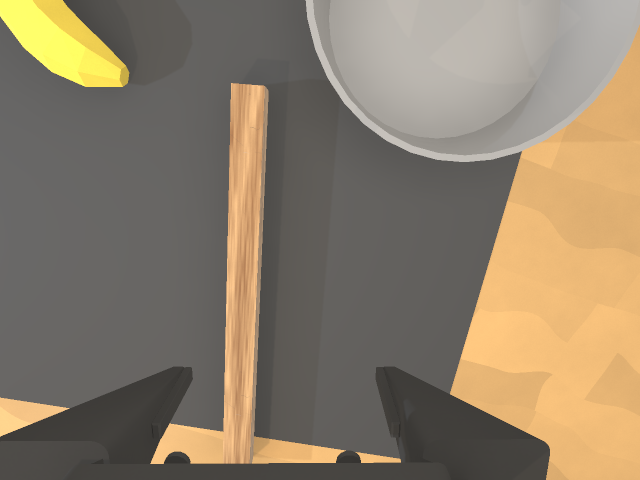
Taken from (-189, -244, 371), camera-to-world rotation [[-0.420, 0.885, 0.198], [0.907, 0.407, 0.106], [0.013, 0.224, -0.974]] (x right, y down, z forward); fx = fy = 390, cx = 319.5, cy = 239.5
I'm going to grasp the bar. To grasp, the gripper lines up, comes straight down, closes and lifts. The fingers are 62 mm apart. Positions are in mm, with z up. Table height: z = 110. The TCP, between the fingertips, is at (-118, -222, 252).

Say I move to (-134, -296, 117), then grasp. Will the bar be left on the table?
Yes.
